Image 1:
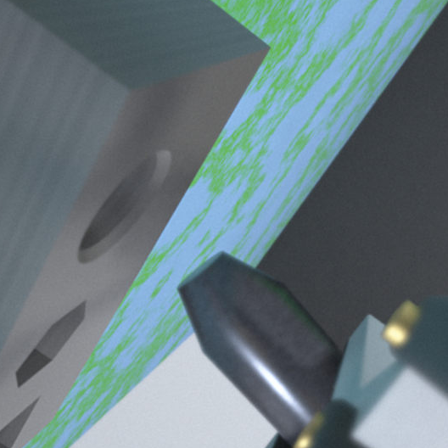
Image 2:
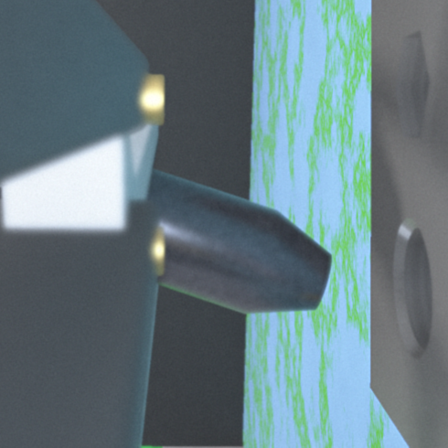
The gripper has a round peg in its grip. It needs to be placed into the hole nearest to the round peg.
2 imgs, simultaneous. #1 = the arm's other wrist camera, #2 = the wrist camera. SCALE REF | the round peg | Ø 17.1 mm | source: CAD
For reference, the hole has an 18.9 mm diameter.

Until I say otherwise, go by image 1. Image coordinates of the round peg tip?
[199, 269]
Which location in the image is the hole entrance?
[126, 207]
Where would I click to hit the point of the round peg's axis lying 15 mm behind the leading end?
[262, 338]
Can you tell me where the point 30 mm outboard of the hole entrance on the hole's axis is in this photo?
[284, 320]
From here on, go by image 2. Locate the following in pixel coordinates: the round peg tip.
[322, 281]
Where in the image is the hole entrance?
[411, 286]
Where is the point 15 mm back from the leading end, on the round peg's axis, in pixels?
[233, 251]
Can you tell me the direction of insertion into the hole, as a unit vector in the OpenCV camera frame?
[1.00, 0.01, 0.02]
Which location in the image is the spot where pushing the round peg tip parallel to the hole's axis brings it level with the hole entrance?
[412, 282]
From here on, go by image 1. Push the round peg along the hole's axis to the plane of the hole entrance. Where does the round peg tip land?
[121, 213]
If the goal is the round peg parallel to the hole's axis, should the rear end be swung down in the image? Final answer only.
No
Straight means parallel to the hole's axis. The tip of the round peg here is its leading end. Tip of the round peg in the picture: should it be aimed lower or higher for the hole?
lower
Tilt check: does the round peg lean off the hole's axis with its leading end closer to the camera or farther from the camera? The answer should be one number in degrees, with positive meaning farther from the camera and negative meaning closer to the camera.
-12
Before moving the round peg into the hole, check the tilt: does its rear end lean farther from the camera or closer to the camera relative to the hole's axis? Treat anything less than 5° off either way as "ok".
Farther
